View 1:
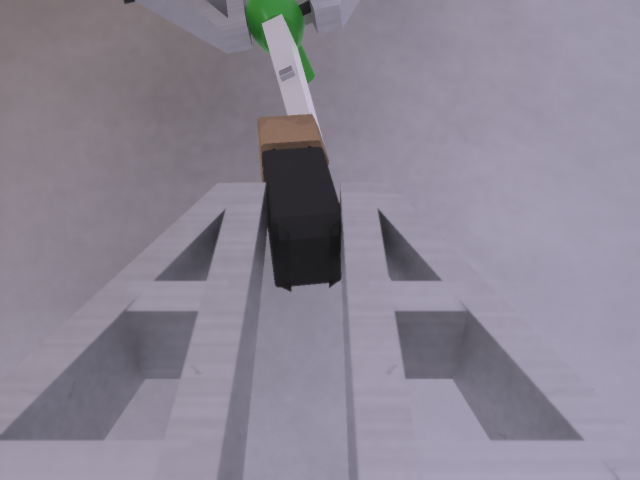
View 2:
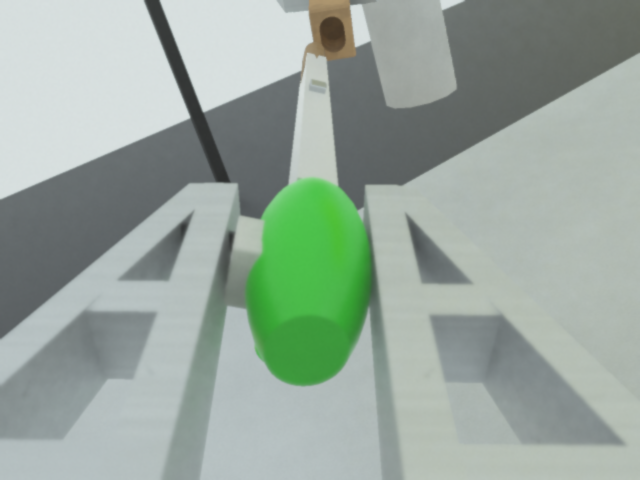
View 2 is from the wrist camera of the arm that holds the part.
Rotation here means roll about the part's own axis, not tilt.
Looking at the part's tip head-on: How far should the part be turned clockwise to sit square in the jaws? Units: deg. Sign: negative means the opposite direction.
13
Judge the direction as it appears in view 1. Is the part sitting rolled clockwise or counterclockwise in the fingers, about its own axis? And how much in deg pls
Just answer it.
Counterclockwise, 13°
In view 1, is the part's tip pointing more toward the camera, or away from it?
Toward
